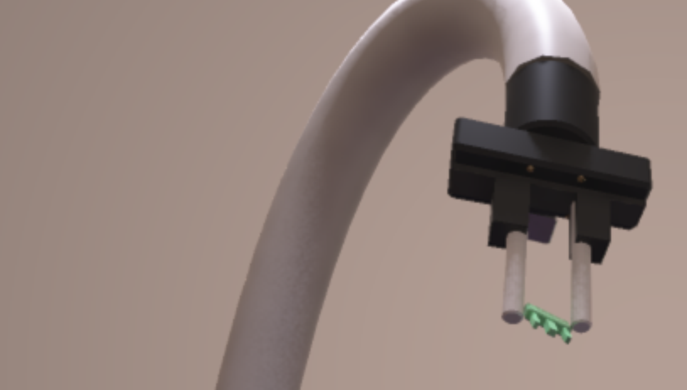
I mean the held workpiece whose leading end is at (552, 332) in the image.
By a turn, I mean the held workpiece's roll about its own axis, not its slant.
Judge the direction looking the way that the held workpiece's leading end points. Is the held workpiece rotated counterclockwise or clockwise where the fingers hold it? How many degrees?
18° counterclockwise

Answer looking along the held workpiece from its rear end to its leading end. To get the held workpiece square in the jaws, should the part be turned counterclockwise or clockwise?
Clockwise
